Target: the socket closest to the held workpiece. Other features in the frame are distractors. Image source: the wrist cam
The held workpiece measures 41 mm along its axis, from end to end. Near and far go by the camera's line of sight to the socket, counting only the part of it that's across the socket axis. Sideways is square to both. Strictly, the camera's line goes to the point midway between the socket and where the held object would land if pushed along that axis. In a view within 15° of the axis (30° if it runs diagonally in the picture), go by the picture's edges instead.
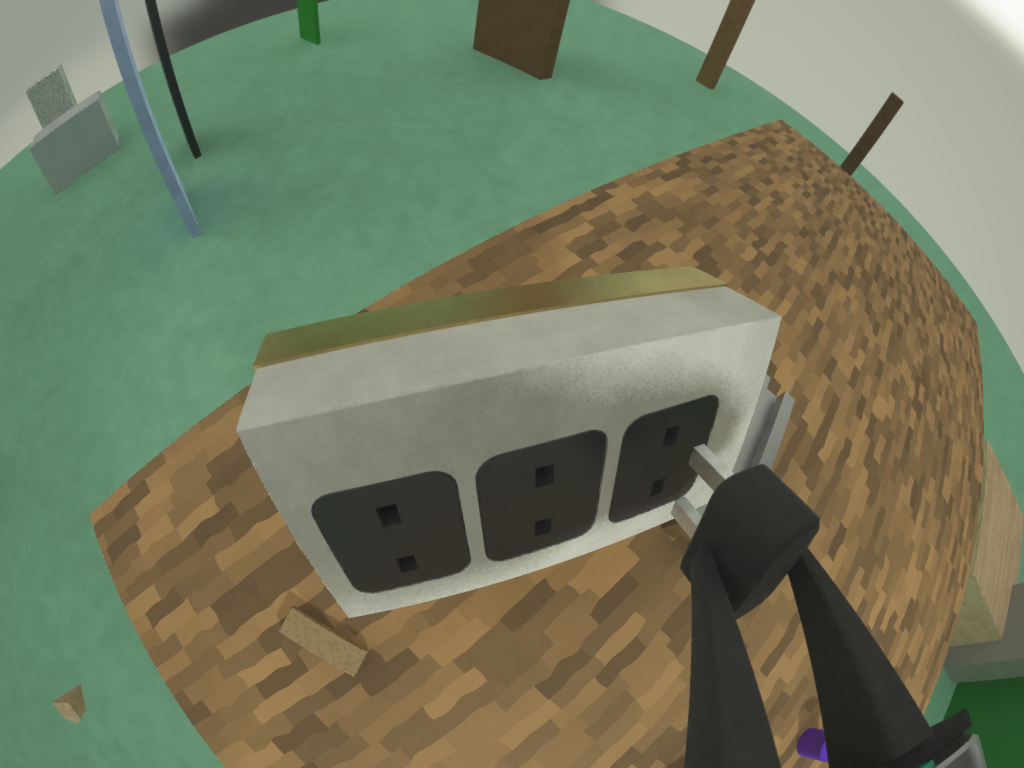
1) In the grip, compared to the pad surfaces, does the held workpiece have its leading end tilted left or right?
left
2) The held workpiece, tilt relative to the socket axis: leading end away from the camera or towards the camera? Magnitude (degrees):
0°
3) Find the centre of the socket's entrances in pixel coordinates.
[664, 463]
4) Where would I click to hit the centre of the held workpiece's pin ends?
[685, 480]
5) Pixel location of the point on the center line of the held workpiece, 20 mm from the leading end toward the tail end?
[725, 525]
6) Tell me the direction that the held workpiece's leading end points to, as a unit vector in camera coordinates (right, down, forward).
[-0.33, -0.50, 0.80]
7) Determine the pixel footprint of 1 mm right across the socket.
3.2
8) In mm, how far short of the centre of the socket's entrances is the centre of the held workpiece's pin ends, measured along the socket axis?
9.1 mm
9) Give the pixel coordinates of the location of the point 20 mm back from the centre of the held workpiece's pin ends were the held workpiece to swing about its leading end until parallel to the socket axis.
[725, 525]
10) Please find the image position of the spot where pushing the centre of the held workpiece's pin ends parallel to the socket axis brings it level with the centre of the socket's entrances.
[669, 461]
